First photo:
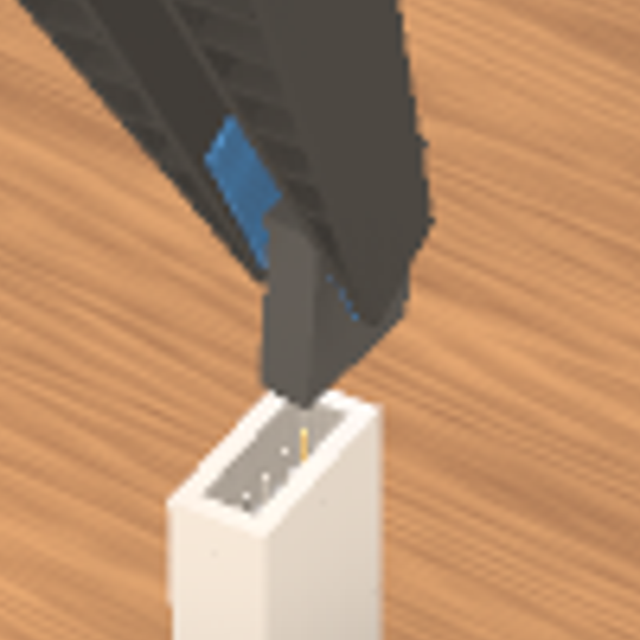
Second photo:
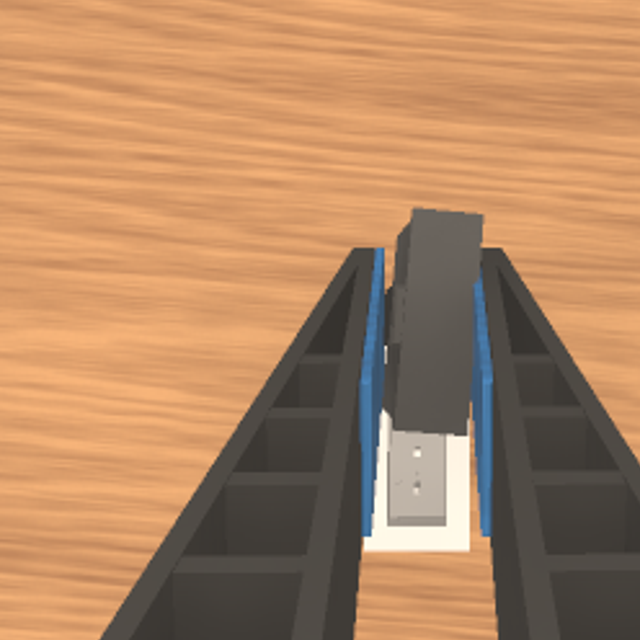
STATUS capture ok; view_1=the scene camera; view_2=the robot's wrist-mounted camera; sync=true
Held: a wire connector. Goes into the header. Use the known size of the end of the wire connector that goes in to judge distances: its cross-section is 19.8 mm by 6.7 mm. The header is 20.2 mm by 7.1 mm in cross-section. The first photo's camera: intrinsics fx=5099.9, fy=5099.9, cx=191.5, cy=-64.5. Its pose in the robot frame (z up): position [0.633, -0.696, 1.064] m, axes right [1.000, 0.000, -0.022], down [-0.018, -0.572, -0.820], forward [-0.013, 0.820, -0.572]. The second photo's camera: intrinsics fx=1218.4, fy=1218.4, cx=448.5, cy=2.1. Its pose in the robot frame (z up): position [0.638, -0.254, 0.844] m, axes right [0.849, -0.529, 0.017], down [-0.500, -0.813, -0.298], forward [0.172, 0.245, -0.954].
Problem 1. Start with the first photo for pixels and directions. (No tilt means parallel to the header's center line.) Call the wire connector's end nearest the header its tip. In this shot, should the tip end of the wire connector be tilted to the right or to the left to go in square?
It should be tilted to the right.
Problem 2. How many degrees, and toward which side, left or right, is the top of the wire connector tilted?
4 degrees, right
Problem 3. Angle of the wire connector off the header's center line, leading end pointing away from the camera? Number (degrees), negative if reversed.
+4
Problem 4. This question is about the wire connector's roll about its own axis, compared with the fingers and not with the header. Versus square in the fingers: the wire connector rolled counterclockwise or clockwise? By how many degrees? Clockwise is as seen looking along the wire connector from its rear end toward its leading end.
Clockwise, 5°
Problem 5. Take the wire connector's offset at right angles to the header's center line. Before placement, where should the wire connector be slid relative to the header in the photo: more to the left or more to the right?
It should be slid more to the left.
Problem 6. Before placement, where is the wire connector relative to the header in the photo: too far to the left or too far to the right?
It's too far to the right.
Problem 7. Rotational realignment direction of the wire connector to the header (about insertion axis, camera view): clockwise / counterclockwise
counterclockwise
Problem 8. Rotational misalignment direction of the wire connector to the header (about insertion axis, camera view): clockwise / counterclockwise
clockwise
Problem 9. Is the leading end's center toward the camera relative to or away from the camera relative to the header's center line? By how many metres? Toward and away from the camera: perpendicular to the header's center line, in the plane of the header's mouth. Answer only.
Away, 0.011 m
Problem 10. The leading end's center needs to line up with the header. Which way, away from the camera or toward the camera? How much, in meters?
Toward, 0.011 m
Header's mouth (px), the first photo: [275, 453]
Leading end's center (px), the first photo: [332, 352]
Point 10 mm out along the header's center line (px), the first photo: [274, 385]
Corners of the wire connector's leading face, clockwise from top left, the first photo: [257, 387], [358, 292], [406, 317], [306, 413]
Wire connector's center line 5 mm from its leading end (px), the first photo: [335, 320]
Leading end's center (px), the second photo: [416, 322]
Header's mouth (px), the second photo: [417, 435]
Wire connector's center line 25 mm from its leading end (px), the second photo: [438, 319]
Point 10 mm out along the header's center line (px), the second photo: [416, 439]
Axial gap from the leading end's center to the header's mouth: 0.006 m
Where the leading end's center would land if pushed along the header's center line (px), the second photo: [417, 324]
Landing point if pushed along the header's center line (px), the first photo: [333, 389]
